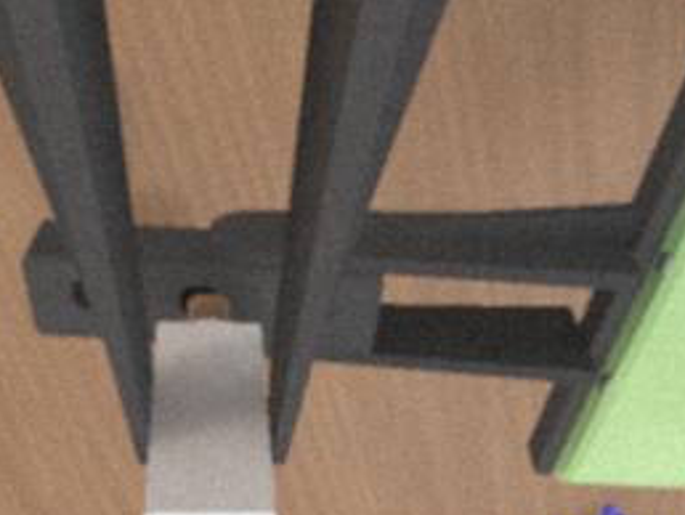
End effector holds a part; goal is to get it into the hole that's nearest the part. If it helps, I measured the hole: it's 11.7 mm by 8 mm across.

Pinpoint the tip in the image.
[209, 307]
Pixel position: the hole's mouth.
[200, 302]
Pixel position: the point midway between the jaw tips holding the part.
[212, 433]
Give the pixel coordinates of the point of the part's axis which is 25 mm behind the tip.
[209, 362]
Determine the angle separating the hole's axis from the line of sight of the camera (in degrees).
30
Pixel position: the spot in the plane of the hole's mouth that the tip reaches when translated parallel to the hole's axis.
[209, 302]
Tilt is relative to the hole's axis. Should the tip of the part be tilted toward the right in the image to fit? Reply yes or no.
yes
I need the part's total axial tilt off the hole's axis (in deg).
6
